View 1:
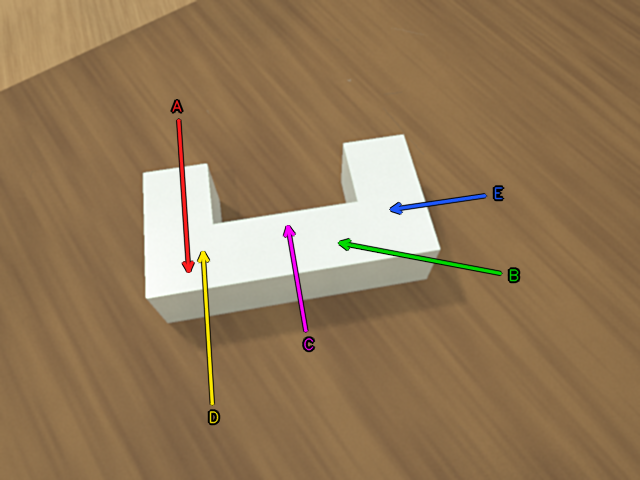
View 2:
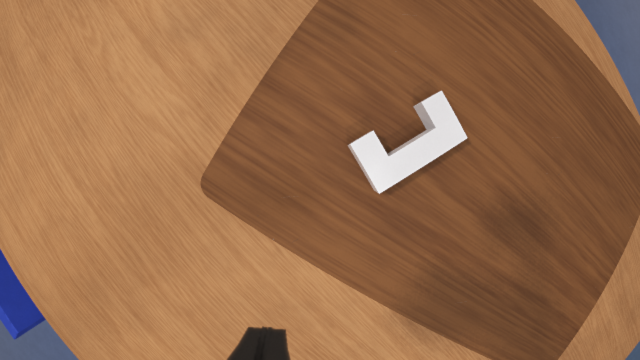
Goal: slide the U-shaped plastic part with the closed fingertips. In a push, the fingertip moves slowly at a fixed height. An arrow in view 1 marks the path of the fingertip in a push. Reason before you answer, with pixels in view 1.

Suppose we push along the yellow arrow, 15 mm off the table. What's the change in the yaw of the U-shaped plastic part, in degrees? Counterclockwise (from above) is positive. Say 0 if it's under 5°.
Center of mass: (289, 237)
Path: (212, 403) to (203, 252)
Looking along the push, its line passes 30 mm left of the center of mass.
Pushing on the left turns it clockwise.
Answer: -21
